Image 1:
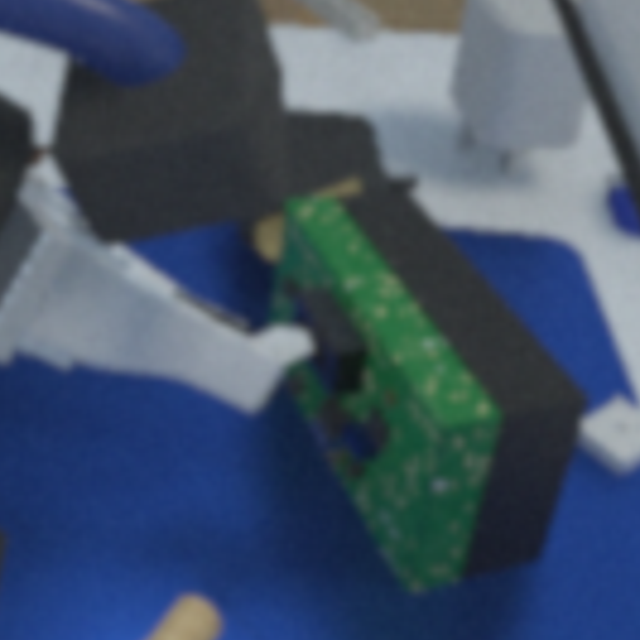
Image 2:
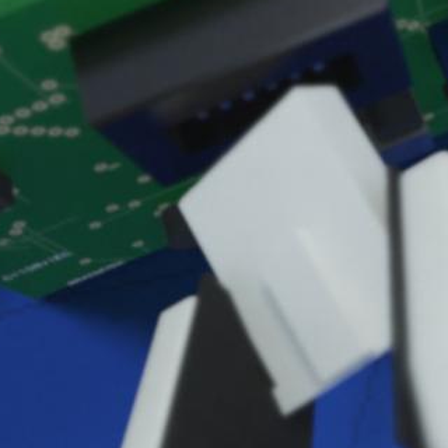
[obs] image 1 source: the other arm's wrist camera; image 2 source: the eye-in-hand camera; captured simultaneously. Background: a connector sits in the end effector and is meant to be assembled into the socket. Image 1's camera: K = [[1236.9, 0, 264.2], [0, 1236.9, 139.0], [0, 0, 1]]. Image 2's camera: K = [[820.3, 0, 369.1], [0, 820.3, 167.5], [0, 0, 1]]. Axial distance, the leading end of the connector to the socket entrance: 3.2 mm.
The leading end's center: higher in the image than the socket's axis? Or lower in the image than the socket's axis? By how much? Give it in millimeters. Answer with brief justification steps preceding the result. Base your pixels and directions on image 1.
Leading end at (296, 337), socket at (311, 343)
Gap along the axis ≈ 3.2 mm
Pushed straight in, it lands at (308, 335)
Its miss has a component of 7.7 px up in the image
Scale that way ≈ 4.5 px/mm
Offset = 7.7 / 4.5 = 1.7 mm
So: higher, 1.7 mm

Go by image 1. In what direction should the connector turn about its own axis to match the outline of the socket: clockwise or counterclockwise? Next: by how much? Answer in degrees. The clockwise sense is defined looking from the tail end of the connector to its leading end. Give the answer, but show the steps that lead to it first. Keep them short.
Across its leading end, its midline runs from (292, 328) to (299, 347)
Matched to the socket, that would run from (295, 330) to (296, 345)
So it's rolled about 32° counterclockwise
So: clockwise, 32°

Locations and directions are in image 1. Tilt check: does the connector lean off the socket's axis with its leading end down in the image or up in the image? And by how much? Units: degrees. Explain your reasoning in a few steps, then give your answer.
Leading end at (296, 337)
10 mm back along its center line: (257, 355)
If it were straight, that would be at (254, 344)
The difference has a component of 11.9 px down in the image
At about 4.57 px/mm, that's 11.9 / 4.57 = 2.6 mm
Its tail end leans asin(2.6 / 10) = 15° that way, so its leading end points up in the image
So: up, 15°

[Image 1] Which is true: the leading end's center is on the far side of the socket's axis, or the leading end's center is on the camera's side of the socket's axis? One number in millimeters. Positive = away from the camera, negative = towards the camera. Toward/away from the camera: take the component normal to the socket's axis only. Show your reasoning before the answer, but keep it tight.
Image 1: leading end at (296, 337), socket at (311, 343)
Image 2: leading end at (252, 144), socket at (265, 106)
Let g be the gap along the axis, d the offset away from image 1's camera, and s the offset downward in image 1
s ≈ -1.7 mm
In image 1 it looks 3.2 mm out along the axis: 0.93 g + 0.38 d = 3.2
In image 2 it looks -1.8 mm across the axis (right is positive): -0.65 d + 0.76 s = -1.8
Solving: g = 3.1 mm, d = 0.8 mm
So: 0.8

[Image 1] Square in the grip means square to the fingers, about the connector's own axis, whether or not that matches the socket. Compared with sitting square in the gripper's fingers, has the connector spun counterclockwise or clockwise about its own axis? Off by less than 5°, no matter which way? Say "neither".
counterclockwise

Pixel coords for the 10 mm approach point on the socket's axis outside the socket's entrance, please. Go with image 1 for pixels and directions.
(270, 349)

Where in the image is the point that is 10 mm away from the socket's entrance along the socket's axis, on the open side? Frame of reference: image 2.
(302, 217)

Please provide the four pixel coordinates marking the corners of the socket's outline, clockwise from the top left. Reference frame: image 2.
(158, 130), (351, 50), (365, 84), (186, 157)

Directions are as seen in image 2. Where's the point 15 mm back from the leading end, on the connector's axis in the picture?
(352, 316)

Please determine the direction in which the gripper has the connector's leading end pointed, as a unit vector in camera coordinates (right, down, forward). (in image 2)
[-0.51, -0.83, 0.24]

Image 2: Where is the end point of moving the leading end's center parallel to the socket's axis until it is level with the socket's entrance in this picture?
(241, 110)

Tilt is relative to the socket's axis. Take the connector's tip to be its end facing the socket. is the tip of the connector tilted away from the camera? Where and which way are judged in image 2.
no
